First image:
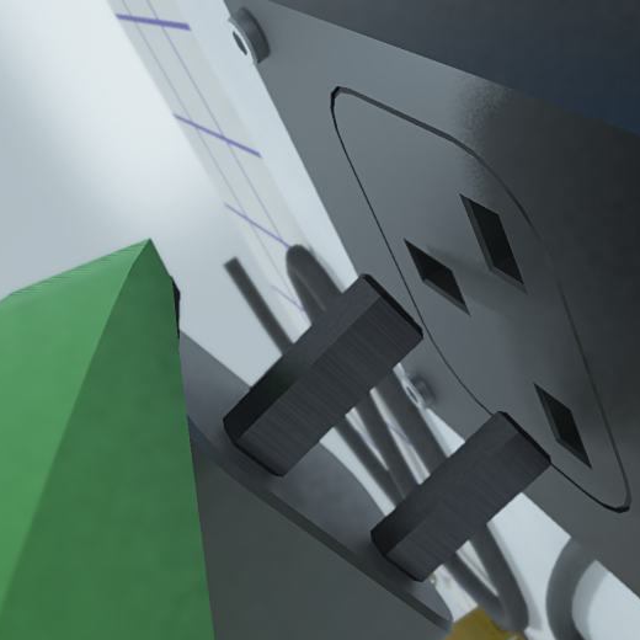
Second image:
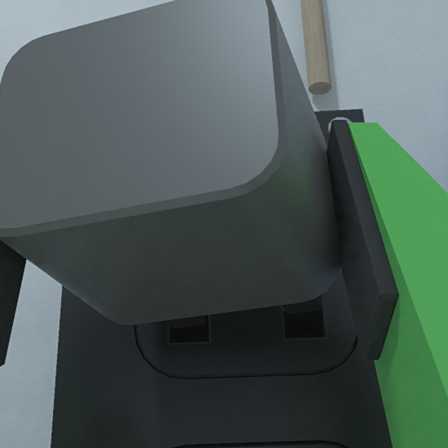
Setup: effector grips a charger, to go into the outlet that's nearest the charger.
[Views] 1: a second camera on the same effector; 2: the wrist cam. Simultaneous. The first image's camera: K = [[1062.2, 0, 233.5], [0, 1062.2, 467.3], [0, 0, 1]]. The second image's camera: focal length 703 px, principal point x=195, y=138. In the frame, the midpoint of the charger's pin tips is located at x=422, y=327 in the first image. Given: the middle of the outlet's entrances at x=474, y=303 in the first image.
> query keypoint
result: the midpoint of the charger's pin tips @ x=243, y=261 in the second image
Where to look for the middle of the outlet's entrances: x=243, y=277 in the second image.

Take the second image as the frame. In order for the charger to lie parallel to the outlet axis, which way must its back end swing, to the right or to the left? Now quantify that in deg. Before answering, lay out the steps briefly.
Leading end at x=243, y=261
50 mm back along its center line: x=137, y=120
If it were straight, that would be at x=242, y=131
The difference has a component of 106.8 px to the left
At about 7.5 px/mm, that's 106.8 / 7.5 = 14.2 mm
Its back end leans asin(14.2 / 50) = 16° that way, so its leading end points to the right
Answer: 16° right
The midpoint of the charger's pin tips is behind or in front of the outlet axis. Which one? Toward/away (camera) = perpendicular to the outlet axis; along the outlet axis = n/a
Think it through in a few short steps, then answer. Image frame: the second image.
The second image: leading end at x=243, y=261, outlet at x=243, y=277
The first image: leading end at x=422, y=327, outlet at x=474, y=303
Let g be the gap along the axis, d the offset away from the second image's camera, and s the offset to the right in the second image
s ≈ 0.0 mm
In the second image it looks 2.9 mm out along the axis: 0.31 g + 0.95 d = 2.9
In the first image it looks 5.4 mm out along the axis: 0.96 g + 0.21 d - 0.18 s = 5.4
Solving: g = 5.3 mm, d = 1.3 mm
Answer: behind
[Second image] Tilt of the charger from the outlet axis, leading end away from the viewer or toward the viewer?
toward
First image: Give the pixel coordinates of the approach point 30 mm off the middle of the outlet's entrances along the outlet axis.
x=219, y=477
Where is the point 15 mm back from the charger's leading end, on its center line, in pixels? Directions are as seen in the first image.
x=314, y=434
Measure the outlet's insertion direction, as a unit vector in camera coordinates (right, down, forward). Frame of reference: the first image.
[0.83, -0.56, 0.01]
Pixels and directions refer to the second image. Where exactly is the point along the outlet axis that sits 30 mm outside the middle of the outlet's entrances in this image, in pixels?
x=243, y=217
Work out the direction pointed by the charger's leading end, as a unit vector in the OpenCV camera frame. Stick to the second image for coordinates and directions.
[0.34, 0.52, 0.78]
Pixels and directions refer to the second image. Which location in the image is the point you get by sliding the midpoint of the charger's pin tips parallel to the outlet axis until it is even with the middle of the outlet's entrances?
x=243, y=270
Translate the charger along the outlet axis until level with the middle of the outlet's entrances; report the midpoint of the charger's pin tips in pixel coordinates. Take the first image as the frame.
x=467, y=297
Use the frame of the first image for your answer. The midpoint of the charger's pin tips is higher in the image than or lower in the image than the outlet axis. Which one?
higher
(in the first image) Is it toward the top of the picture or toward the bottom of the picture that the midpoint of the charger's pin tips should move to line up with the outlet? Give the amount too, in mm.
0.9 mm down
